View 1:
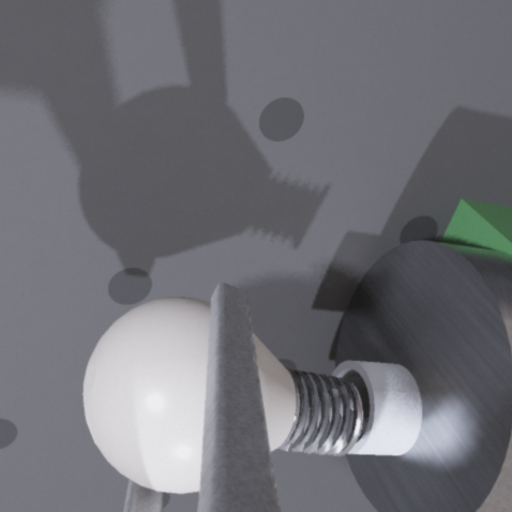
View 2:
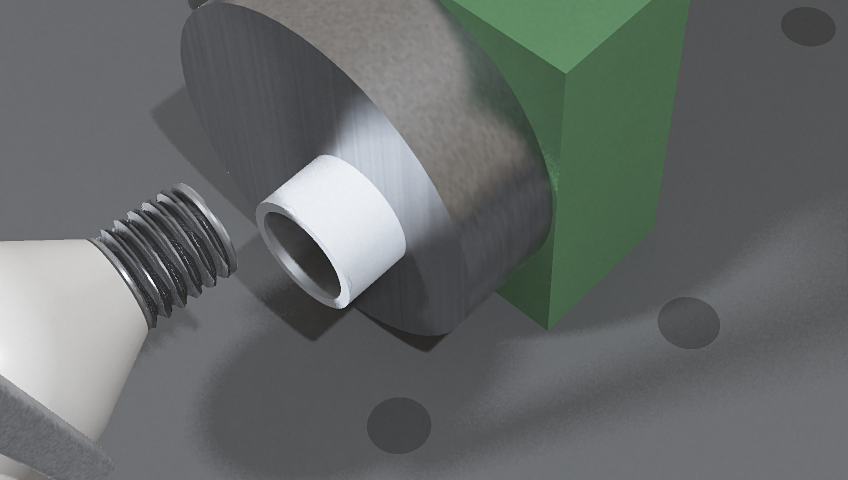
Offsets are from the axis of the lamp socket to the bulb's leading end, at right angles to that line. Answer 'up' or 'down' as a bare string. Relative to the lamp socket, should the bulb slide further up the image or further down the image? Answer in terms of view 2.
down

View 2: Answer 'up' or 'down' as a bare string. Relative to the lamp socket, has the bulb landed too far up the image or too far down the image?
up

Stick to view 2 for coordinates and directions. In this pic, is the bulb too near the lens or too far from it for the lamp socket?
Too near

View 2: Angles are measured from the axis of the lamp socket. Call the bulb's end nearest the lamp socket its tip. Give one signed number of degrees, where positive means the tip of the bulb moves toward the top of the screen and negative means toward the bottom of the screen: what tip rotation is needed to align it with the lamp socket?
5

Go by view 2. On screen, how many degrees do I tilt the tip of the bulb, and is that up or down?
5°, up

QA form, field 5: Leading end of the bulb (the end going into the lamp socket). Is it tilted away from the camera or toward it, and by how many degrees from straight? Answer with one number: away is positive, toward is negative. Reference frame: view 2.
-3°

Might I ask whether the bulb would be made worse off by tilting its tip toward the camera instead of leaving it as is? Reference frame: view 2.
Yes
